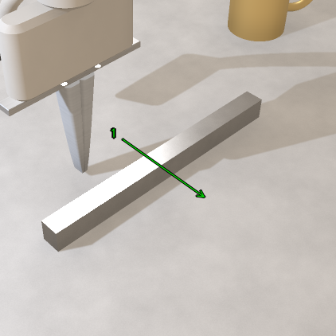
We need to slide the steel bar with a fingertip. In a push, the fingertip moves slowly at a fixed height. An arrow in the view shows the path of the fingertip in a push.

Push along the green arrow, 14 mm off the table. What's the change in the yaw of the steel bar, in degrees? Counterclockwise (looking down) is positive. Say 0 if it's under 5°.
28
